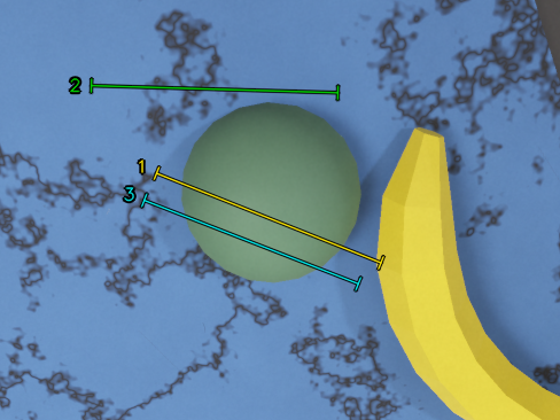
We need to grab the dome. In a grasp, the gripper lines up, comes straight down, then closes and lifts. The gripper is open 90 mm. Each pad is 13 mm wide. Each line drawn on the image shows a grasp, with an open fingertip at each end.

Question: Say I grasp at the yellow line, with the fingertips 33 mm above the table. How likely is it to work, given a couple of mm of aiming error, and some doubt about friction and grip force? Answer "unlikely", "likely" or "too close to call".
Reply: unlikely
